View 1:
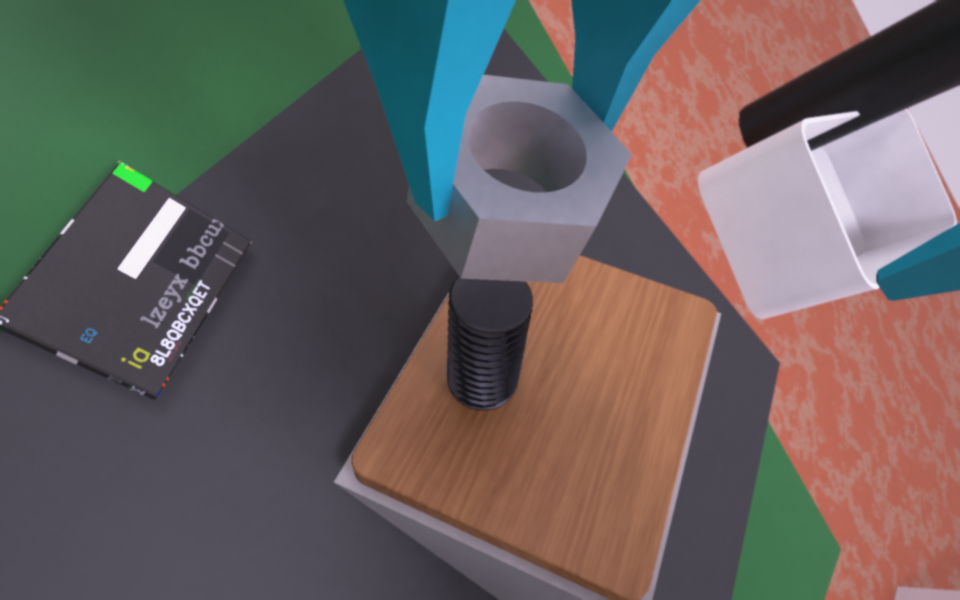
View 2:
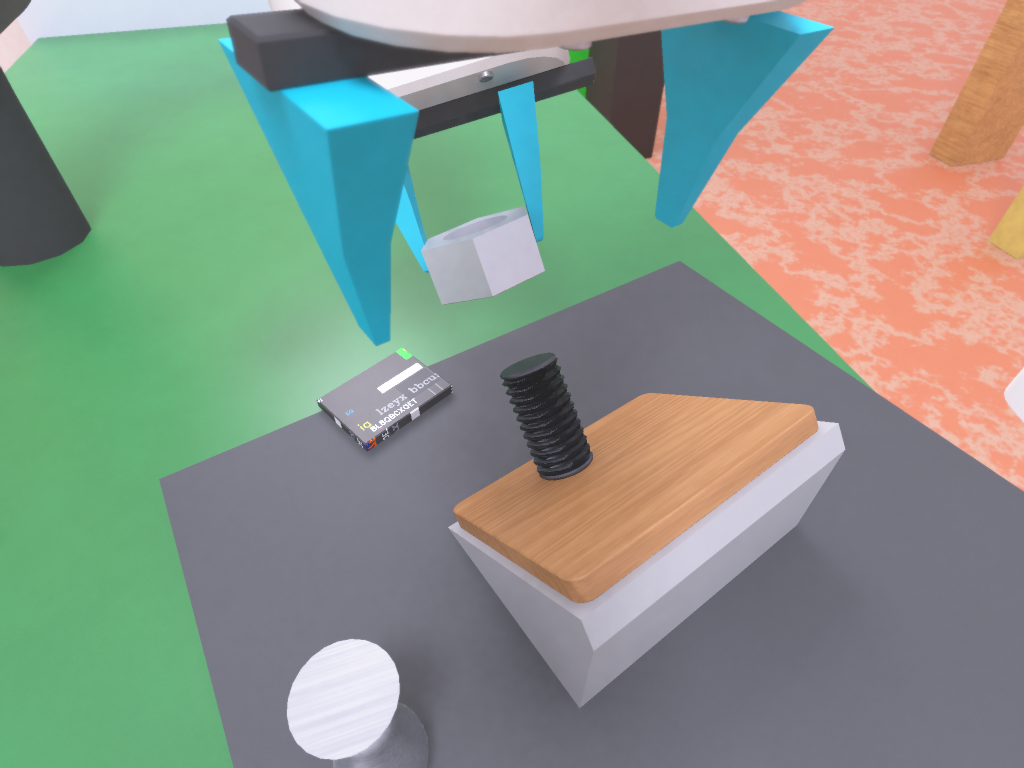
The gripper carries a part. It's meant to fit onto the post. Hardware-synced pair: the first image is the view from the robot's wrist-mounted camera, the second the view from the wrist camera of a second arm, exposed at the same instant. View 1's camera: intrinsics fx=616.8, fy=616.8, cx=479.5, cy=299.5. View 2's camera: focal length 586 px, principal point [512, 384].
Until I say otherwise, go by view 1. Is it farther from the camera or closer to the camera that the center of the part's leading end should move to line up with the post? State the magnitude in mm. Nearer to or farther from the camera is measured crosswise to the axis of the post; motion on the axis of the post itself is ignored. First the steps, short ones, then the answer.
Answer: View 1: leading end at [504, 209], post at [491, 295]
View 2: leading end at [493, 280], post at [527, 363]
Let g be the gap along the axis, d the offset away from view 1's camera, and s the offset to the right in view 1
s ≈ 1.0 mm
In view 1 it looks 19.7 mm out along the axis: 0.62 g + 0.79 d = 19.7
In view 2 it looks 33.1 mm out along the axis: 0.98 g + 0.14 d - 0.14 s = 33.1
Solving: g = 34.2 mm, d = -1.9 mm
Final answer: farther, 1.9 mm

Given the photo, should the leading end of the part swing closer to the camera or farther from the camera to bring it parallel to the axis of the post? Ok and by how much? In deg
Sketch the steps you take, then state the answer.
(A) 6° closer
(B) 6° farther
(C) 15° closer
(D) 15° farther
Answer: Leading end at [504, 209]
20 mm back along its center line: [527, 146]
If it were straight, that would be at [513, 137]
The difference has a component of 6.2 px closer to the camera
At about 3.17 px/mm, that's 6.2 / 3.17 = 2.0 mm
Its tail end leans asin(2.0 / 20) = 6° that way, so its leading end points farther from the camera
Final answer: A

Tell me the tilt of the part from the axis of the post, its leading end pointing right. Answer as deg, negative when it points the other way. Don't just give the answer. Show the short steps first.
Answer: Leading end at [504, 209]
20 mm back along its center line: [527, 146]
If it were straight, that would be at [513, 137]
The difference has a component of 15.0 px right
At about 5.02 px/mm, that's 15.0 / 5.02 = 3.0 mm
Its tail end leans asin(3.0 / 20) = 9° that way, so its leading end points left
Final answer: -9
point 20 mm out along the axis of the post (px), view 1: [496, 245]
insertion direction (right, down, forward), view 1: [-0.05, 0.61, 0.79]
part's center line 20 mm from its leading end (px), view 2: [475, 228]
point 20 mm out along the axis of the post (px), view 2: [508, 315]
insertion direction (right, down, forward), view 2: [0.36, 0.91, 0.22]
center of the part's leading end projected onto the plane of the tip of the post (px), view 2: [525, 365]
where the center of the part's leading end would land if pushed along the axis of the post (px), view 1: [494, 301]

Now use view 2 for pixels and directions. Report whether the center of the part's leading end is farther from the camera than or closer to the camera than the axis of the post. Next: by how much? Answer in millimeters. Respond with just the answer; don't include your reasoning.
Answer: closer, 2.0 mm

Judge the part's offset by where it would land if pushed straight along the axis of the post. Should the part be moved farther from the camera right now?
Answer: Yes
